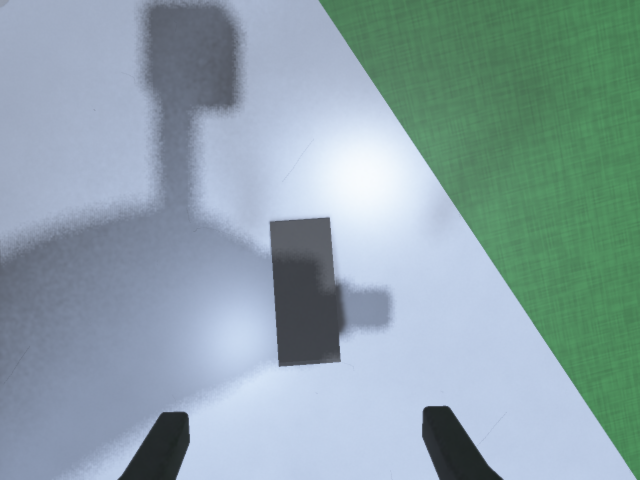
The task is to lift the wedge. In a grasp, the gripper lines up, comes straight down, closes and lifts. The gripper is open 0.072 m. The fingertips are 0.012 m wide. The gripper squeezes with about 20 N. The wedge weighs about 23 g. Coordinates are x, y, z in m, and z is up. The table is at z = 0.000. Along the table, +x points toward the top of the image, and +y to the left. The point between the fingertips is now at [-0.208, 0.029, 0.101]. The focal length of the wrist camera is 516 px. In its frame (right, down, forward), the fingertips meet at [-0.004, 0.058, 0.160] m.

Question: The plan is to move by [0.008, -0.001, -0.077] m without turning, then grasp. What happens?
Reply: The fingers miss it, and close on air.
